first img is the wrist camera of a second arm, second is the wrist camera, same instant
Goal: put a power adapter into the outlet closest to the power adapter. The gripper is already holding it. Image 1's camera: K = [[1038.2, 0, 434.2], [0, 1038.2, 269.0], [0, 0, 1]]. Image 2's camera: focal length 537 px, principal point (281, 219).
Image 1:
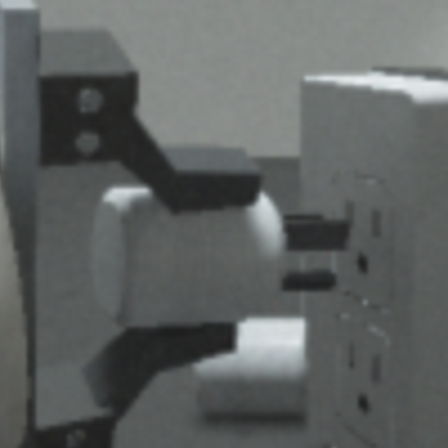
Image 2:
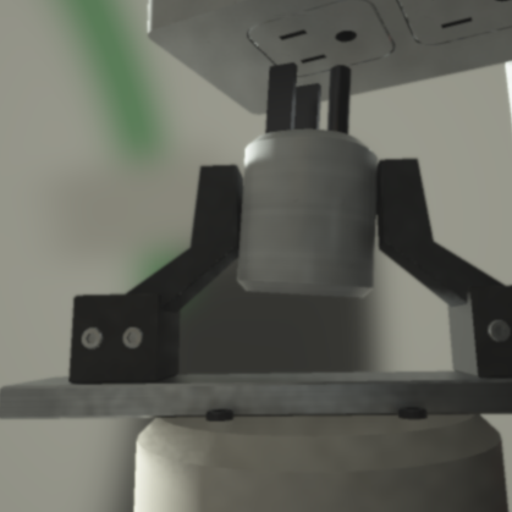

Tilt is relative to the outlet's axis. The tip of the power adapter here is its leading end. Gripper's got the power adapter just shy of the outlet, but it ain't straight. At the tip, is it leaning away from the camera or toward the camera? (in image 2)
Toward
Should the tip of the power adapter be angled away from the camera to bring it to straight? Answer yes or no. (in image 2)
yes
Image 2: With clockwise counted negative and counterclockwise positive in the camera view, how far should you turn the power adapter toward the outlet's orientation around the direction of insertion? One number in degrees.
-3°
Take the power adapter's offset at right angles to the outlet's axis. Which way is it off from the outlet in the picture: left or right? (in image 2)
Left
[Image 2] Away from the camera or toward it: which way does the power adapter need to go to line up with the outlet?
away
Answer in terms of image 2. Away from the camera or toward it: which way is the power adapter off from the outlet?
toward
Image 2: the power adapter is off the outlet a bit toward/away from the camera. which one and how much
toward, 6.5 mm
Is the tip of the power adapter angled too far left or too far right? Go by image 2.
Too far right
